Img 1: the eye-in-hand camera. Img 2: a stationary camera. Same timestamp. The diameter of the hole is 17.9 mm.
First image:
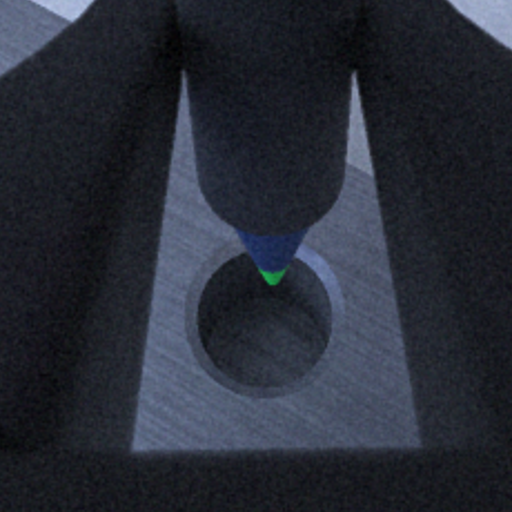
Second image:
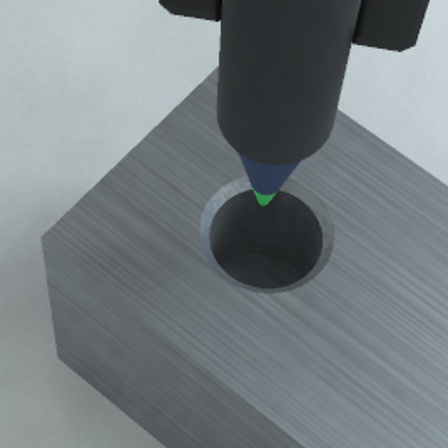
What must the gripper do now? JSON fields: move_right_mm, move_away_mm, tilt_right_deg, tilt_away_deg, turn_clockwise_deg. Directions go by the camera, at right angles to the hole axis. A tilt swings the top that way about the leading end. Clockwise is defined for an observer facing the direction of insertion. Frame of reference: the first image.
{"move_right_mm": -1.1, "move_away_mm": -0.9, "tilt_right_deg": 0, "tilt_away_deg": -6, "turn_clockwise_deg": 0}
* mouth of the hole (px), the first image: (264, 312)
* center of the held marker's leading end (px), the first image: (273, 279)
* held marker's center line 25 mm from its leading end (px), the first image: (271, 182)
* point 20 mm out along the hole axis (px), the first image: (263, 263)
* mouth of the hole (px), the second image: (266, 232)
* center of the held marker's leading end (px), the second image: (263, 200)
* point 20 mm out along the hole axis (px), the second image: (276, 165)
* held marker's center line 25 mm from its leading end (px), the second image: (274, 123)
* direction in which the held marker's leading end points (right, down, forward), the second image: [-0.01, 0.39, 0.92]
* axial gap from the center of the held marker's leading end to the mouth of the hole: 11.1 mm
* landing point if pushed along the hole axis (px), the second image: (258, 236)
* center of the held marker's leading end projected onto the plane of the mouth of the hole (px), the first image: (273, 305)

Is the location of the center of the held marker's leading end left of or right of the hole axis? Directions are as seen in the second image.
left

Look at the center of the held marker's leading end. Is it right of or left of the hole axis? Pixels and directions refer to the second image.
left
